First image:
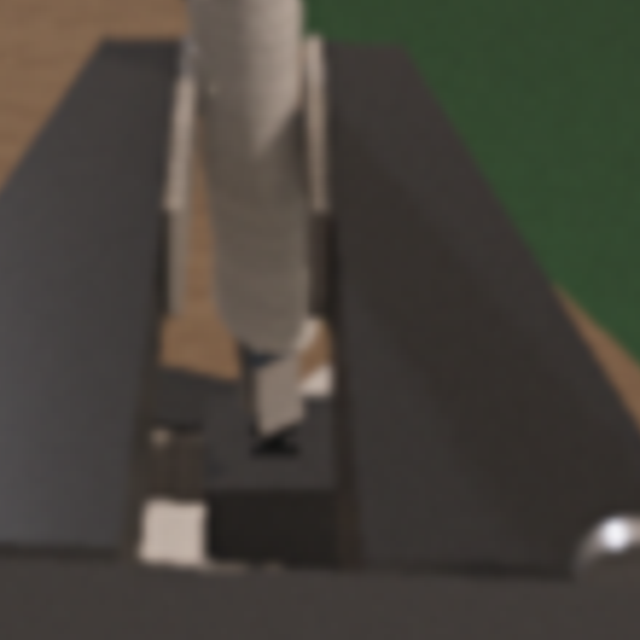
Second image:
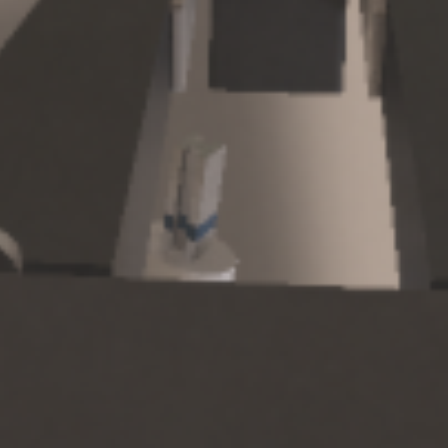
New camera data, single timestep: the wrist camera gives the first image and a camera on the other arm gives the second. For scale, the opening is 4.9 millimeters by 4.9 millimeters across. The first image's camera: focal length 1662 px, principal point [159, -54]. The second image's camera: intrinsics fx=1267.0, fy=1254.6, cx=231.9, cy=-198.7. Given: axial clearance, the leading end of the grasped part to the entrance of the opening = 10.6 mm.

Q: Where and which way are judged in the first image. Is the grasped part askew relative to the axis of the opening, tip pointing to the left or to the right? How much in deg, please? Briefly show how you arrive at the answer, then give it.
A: Tip at [271, 412]
30 mm back along its center line: [253, 161]
If it were straight, that would be at [254, 140]
The difference has a component of 2.8 px to the left
At about 11.59 px/mm, that's 2.8 / 11.59 = 0.2 mm
Its tail end leans asin(0.2 / 30) = 0° that way
Answer: 0 degrees

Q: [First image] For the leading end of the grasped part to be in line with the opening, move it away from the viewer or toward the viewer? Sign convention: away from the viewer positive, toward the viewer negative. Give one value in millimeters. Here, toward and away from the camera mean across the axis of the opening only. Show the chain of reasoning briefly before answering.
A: The first image: tip at [271, 412], opening at [273, 439]
The second image: tip at [200, 145], opening at [276, 63]
Let g be the gap along the axis, d the offset away from the first image's camera, and s the offset to the right in the first image
s ≈ -0.1 mm
In the first image it looks 2.4 mm out along the axis: 0.75 g + 0.66 d = 2.4
In the second image it looks -8.4 mm across the axis (right is positive): 1.0 d + 0.04 s = -8.4
Solving: g = 10.6 mm, d = -8.4 mm
Answer: +8.4

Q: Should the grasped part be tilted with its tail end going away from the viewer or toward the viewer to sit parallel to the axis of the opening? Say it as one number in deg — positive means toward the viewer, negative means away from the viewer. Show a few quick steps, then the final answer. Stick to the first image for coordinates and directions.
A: Tip at [271, 412]
30 mm back along its center line: [253, 161]
If it were straight, that would be at [254, 140]
The difference has a component of 19.7 px toward the viewer
At about 6.12 px/mm, that's 19.7 / 6.12 = 3.2 mm
Its tail end leans asin(3.2 / 30) = 6° that way, so its tip points away from the viewer
Answer: -6
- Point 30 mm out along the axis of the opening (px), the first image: [258, 190]
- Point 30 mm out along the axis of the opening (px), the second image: [270, 299]
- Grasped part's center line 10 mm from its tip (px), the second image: [190, 223]
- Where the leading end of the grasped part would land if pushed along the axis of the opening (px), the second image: [201, 59]
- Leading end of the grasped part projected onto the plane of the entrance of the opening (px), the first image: [276, 498]
